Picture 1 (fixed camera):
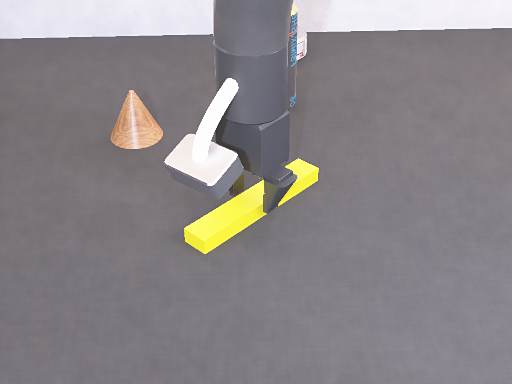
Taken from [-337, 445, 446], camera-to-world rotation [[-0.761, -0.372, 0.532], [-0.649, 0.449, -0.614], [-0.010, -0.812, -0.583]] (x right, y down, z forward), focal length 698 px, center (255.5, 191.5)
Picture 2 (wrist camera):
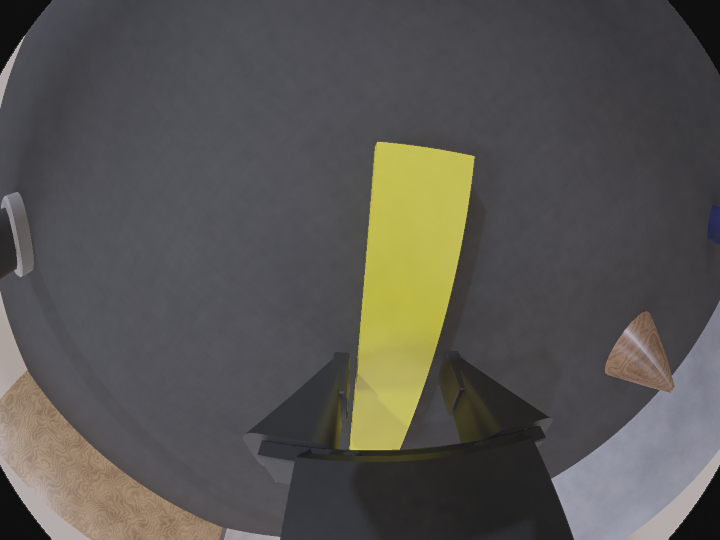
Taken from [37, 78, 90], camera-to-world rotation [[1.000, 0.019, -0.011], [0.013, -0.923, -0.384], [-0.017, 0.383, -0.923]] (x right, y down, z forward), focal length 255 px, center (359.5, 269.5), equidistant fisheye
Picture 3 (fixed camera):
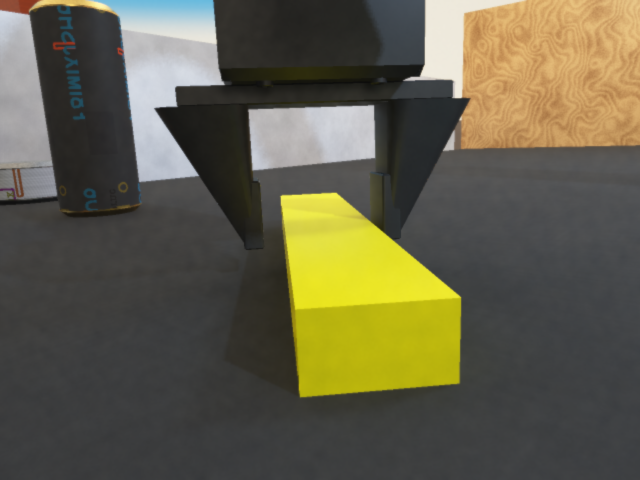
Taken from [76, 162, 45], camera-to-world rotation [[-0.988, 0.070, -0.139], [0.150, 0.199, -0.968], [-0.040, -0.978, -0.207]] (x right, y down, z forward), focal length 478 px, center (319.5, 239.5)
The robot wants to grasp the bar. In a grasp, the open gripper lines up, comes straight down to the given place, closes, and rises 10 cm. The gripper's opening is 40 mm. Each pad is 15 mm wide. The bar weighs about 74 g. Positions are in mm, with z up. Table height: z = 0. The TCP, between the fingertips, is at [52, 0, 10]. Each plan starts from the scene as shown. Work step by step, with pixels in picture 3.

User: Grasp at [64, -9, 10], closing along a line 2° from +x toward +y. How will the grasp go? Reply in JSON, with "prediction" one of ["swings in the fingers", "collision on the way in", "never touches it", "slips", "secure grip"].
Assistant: Open fingertips: [231, 242] and [340, 234]
Their height above the table: 10 mm
Way in: a finger hits the bar at [361, 219].
Answer: {"prediction": "collision on the way in"}

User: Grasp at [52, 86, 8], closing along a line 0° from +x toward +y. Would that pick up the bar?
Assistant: Open fingertips: [283, 362] and [502, 339]
Their height above the table: 8 mm
Way in: clear.
The fingers overlap it by 9 mm from their tips.
Width at the pads: 28 mm
Once gripped, the pads press on it head-on.
Weight: about 74 g
Center of mass: [326, 244], 84 mm horizontally from the middle of where it's gripped
The pads can hold that.
Answer: Yes

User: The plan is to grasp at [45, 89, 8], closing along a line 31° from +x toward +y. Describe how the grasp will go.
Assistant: Open fingertips: [356, 391] and [502, 319]
Their height above the table: 8 mm
Way in: clear.
The fingers overlap it by 8 mm from their tips.
They meet a corner or a slope.
That's too steep for friction to hold.
Answer: It slips out as the fingers close.
